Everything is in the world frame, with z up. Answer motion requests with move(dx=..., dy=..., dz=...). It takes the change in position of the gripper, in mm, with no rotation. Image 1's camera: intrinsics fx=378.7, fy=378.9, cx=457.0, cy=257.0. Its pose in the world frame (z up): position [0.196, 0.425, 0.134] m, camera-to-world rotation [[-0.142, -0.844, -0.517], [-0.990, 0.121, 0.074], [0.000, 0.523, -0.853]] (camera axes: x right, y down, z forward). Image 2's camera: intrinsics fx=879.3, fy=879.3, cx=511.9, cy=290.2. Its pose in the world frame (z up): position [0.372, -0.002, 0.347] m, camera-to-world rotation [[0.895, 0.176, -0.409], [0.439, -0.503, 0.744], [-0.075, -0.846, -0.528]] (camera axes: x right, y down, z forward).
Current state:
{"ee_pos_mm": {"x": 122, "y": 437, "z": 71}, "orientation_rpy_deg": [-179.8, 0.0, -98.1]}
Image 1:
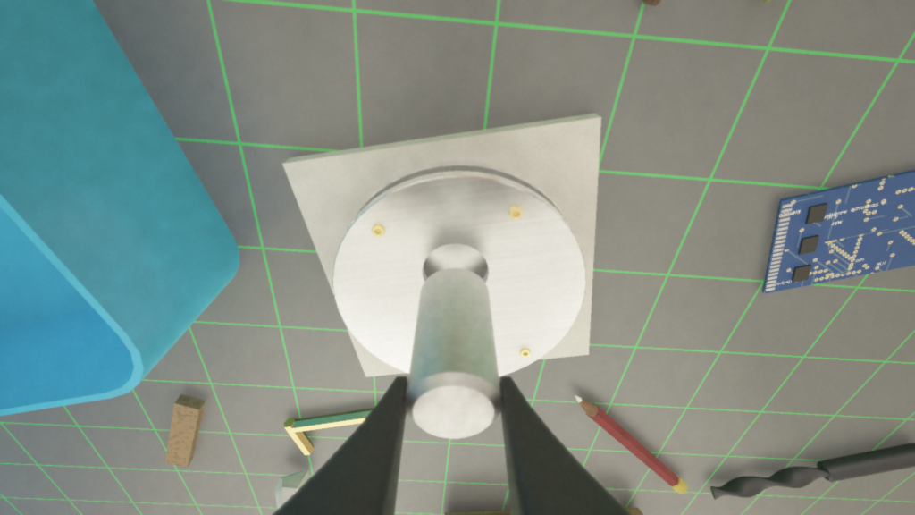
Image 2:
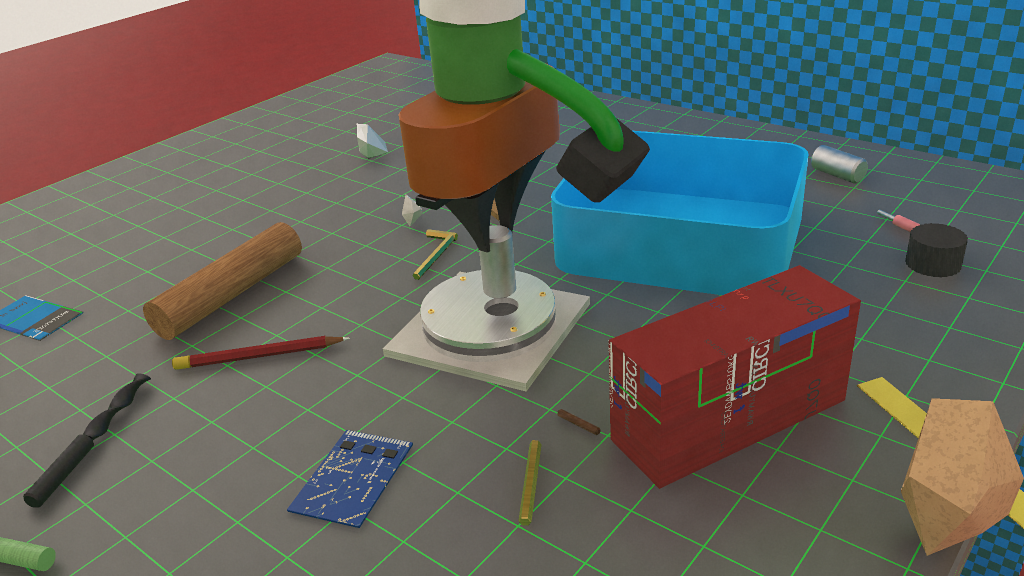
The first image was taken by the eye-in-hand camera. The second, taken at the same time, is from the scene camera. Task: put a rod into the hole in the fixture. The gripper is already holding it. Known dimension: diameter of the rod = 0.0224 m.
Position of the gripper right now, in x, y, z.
{"x": 122, "y": 437, "z": 71}
